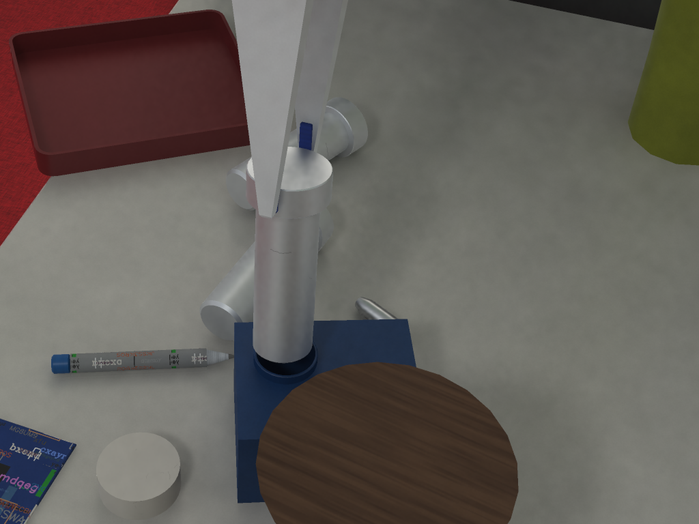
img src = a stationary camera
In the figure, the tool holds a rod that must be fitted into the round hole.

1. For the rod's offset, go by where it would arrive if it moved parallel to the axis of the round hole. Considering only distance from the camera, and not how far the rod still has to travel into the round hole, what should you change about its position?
Move it farther from the camera
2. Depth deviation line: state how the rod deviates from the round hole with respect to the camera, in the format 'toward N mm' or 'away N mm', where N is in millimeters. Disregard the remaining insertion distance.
toward 2.3 mm
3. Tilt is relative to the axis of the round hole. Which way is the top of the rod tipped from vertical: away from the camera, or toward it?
away
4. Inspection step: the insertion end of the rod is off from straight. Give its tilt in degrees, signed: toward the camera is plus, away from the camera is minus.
9°
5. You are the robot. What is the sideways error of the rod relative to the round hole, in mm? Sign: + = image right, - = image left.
-1.9 mm
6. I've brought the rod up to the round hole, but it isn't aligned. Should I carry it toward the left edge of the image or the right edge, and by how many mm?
The right edge, 1.9 mm
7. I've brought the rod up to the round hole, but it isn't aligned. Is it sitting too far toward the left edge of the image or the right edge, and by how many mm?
The left edge, 1.9 mm
